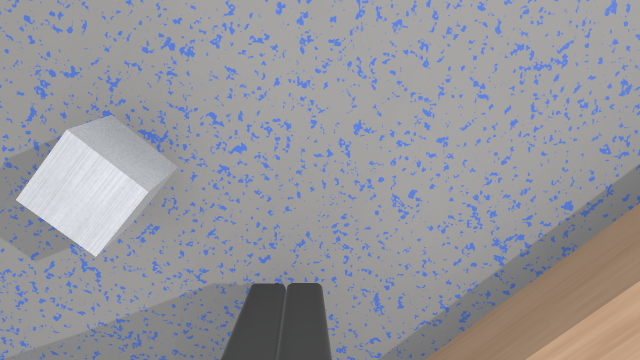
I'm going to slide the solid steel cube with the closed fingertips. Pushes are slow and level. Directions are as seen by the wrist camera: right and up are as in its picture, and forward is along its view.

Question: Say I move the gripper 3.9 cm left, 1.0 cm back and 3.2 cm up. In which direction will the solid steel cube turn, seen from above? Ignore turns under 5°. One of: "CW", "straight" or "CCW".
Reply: straight
